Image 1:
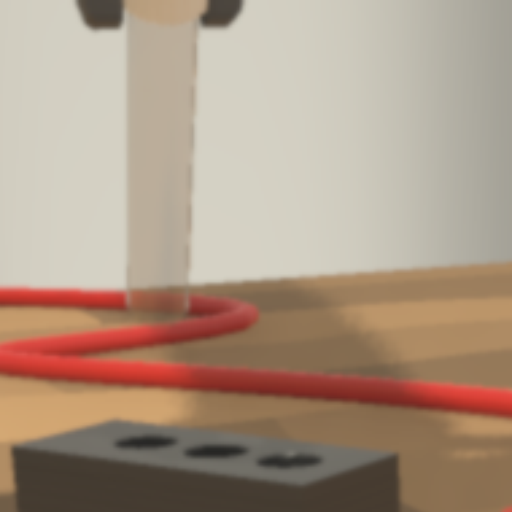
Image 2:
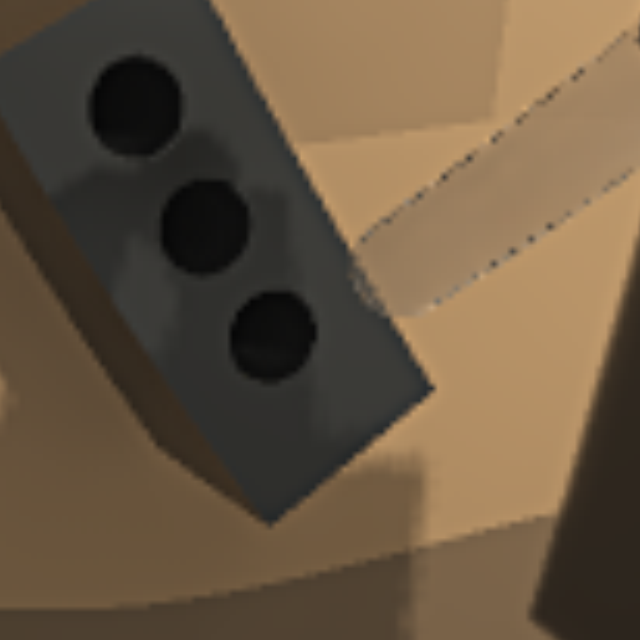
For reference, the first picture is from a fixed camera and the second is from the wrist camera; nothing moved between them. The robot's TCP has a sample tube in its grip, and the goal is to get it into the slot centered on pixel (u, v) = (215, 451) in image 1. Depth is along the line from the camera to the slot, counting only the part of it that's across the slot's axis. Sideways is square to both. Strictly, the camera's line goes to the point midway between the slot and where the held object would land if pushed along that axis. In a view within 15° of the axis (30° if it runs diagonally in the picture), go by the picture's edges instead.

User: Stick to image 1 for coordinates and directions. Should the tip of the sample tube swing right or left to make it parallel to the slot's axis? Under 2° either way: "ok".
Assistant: right
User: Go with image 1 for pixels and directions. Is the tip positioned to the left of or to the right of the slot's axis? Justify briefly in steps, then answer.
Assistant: Tip at (157, 309), slot at (215, 451)
Gap along the axis ≈ 22.8 mm
Pushed straight in, it lands at (167, 455)
Its miss has a component of 48.1 px left
Scale that way ≈ 6.26 px/mm
Offset = 48.1 / 6.26 = 7.7 mm
Answer: left
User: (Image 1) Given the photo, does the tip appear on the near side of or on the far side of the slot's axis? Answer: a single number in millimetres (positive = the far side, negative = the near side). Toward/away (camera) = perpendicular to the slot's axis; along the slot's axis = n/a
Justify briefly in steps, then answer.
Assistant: Image 1: tip at (157, 309), slot at (215, 451)
Image 2: tip at (389, 276), slot at (207, 227)
Let g be the gap along the axis, d the offset away from image 1's camera, and s the offset to the right in image 1
s ≈ -7.7 mm
In image 1 it looks 22.1 mm out along the axis: 0.98 g + 0.2 d = 22.1
In image 2 it looks -2.3 mm across the axis (down is positive): 0.99 d + 0.12 s = -2.3
Solving: g = 22.8 mm, d = -1.4 mm
Answer: -1.4
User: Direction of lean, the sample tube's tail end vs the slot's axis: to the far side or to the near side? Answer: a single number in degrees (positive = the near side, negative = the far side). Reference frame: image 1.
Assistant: 33
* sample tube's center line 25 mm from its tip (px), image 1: (160, 174)
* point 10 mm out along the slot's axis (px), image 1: (211, 388)
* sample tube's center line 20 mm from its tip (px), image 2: (513, 189)
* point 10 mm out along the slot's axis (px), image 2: (251, 246)
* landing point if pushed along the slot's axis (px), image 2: (273, 233)
